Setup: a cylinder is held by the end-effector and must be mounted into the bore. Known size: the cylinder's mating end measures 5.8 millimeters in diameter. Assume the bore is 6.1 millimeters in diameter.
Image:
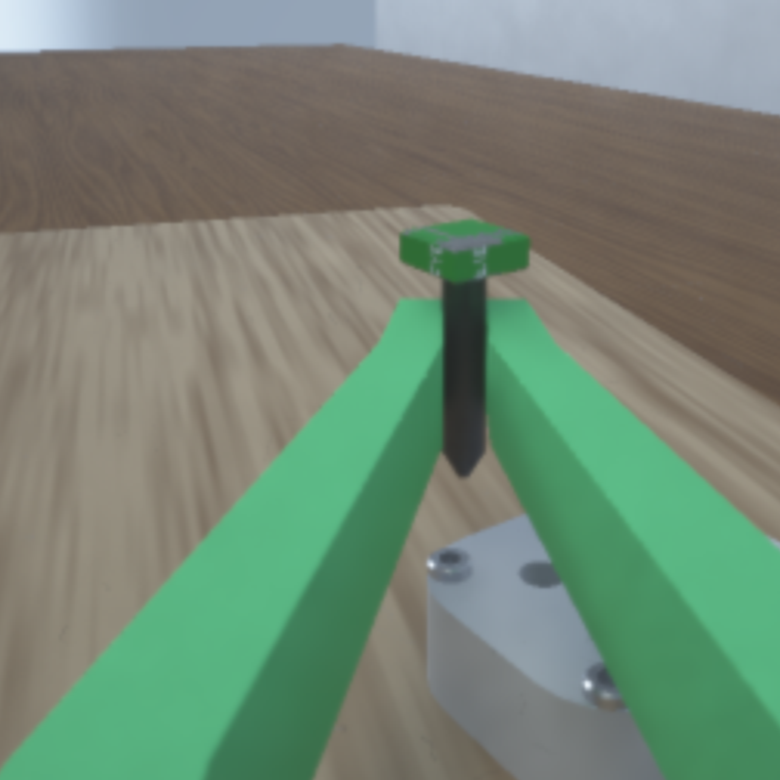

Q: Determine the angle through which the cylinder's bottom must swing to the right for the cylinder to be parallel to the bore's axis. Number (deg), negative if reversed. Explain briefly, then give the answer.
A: Bottom at (463, 475)
30 mm back along its center line: (464, 253)
If it were straight, that would be at (464, 253)
The difference has a component of 0.0 px to the left
At about 7.82 px/mm, that's 0.0 / 7.82 = 0.0 mm
Its tail end leans asin(0.0 / 30) = 0° that way
Answer: 0
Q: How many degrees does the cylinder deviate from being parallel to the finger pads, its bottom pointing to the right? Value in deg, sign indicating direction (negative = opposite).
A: 0
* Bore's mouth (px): (542, 574)
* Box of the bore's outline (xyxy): [518, 561, 565, 587]
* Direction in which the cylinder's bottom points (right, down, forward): [0.00, 0.99, 0.13]
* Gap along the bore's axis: 12.9 mm
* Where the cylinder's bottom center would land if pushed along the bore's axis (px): (463, 567)
